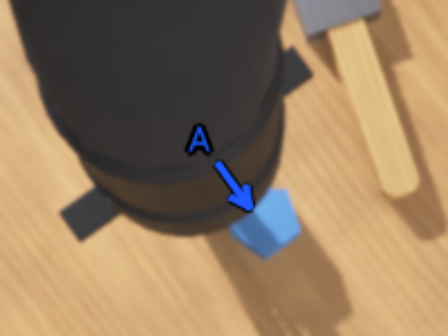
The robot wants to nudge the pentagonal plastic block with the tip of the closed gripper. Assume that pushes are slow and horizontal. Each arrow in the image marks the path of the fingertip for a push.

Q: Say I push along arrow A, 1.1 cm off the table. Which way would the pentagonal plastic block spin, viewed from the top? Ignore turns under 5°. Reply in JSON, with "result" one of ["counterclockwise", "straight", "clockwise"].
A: {"result": "straight"}

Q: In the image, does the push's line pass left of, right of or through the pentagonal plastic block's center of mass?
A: Through it

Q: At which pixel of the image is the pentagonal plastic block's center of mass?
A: [264, 222]

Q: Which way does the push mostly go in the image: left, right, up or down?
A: down

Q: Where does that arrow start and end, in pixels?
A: From [218, 164] to [249, 207]
